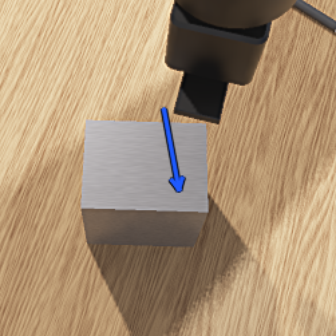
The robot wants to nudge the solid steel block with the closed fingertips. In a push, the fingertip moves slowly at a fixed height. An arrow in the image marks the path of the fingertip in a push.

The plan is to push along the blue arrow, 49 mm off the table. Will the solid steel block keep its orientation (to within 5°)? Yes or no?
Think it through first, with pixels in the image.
The push goes from (163, 109) to (178, 189).
In the image, it goes mostly down.
The center of mass is at (142, 187).
The push's line passes right of the center of mass.
Pushing down, right of the center of mass, turns it clockwise.
Answer: No
